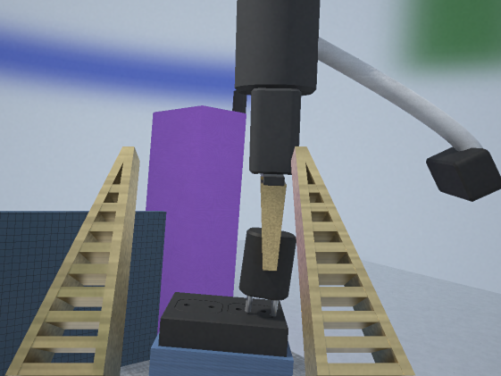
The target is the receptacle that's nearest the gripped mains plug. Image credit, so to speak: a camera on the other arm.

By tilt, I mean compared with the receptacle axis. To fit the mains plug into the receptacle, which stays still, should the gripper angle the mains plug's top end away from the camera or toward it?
Angle the top end 5 degrees away from the camera.
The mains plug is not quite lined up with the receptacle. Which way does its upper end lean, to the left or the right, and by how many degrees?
To the right, 4°
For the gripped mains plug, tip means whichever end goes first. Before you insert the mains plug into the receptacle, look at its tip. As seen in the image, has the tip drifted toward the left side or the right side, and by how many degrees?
The left side, 4 degrees
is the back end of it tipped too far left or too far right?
right
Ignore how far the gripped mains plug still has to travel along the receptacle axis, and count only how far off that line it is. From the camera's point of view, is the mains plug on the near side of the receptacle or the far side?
The near side.
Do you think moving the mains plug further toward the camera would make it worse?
Yes
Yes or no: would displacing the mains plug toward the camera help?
No
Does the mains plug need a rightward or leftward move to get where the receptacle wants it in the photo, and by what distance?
Leftward, 7.1 mm
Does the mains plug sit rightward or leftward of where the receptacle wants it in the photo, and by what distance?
Rightward, 7.1 mm
